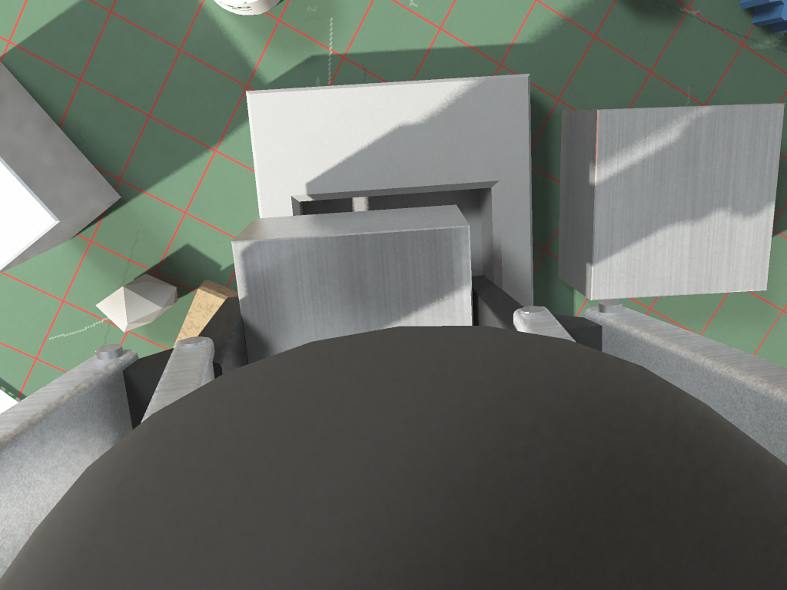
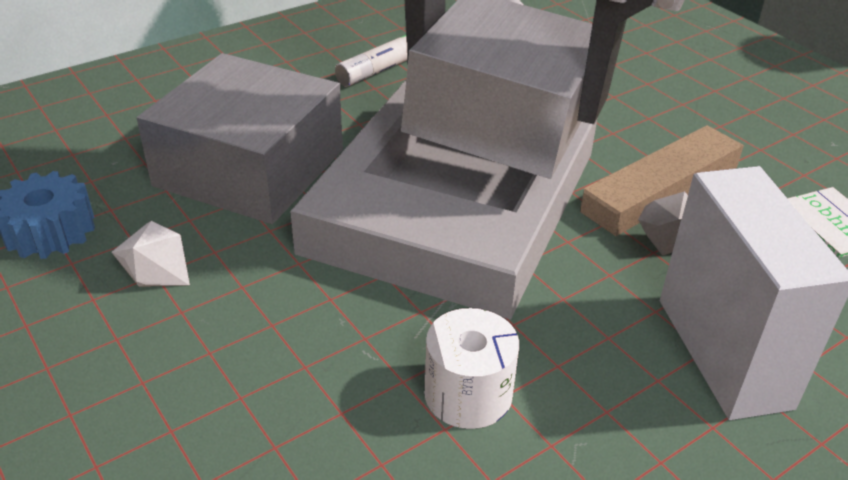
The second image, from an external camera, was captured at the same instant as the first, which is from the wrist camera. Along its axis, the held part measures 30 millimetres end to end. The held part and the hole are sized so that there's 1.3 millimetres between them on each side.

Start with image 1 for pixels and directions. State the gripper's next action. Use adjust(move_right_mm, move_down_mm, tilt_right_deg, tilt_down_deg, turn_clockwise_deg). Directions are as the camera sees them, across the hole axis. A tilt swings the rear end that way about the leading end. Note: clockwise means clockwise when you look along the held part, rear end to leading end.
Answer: adjust(12.0, -1.1, 4, -2, 0)
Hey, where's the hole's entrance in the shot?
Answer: [402, 289]
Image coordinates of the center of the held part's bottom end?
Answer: [363, 307]
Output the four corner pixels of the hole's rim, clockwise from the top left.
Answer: [298, 202], [493, 188], [498, 370], [316, 386]
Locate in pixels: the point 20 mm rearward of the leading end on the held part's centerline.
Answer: [361, 331]
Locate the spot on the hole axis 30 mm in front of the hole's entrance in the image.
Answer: [415, 318]
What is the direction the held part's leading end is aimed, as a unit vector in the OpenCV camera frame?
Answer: [-0.01, -0.27, 0.96]
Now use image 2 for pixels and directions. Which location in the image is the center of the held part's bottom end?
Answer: [499, 118]
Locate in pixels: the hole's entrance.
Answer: [464, 146]
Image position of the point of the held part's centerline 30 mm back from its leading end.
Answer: [514, 39]
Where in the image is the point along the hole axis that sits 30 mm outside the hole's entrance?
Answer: [468, 71]
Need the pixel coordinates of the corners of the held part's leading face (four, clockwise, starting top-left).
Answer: [456, 65], [590, 105], [550, 180], [400, 132]
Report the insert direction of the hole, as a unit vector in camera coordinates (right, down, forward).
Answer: [-0.02, 0.76, 0.65]
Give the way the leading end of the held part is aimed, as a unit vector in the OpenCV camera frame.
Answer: [-0.11, 0.75, 0.65]
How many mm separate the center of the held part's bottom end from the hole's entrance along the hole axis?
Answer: 15 mm
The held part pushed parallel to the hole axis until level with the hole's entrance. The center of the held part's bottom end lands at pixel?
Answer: [496, 153]
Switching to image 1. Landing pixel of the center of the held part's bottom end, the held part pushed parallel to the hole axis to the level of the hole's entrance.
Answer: [360, 294]
